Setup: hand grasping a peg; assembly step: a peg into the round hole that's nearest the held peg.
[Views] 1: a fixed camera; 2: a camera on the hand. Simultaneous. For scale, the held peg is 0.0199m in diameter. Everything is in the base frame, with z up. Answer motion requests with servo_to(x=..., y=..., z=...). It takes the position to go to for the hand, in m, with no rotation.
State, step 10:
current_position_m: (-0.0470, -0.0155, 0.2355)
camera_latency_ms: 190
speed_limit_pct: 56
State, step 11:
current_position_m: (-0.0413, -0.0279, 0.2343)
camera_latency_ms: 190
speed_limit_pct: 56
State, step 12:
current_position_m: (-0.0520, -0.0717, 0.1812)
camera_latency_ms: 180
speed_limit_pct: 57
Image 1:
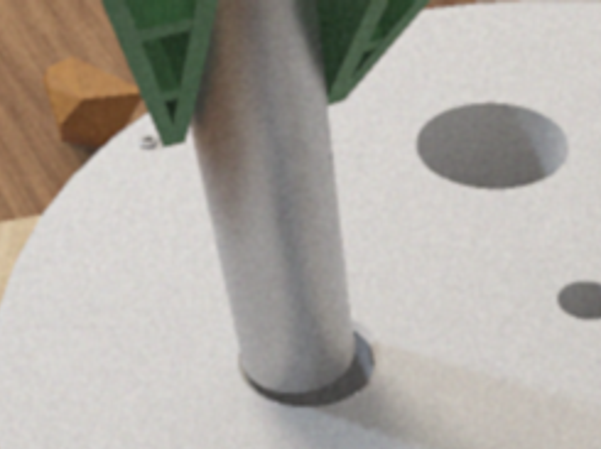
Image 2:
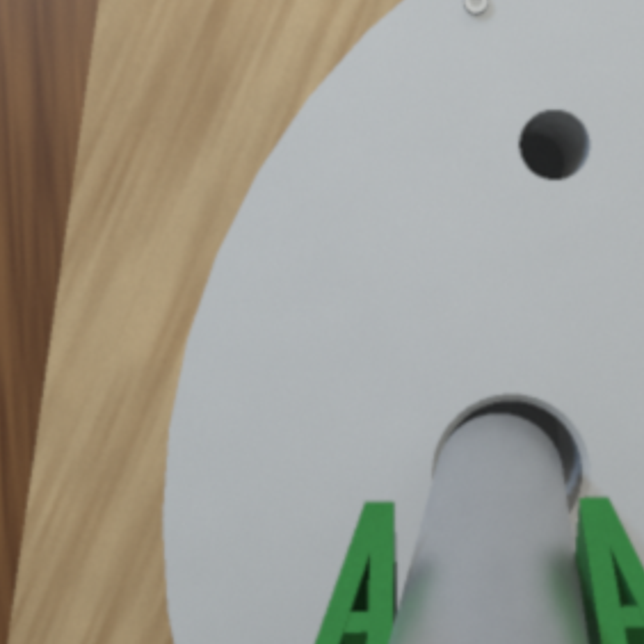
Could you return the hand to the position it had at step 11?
servo_to(x=-0.0413, y=-0.0279, z=0.2343)
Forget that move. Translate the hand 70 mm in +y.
servo_to(x=-0.0520, y=-0.0017, z=0.1812)
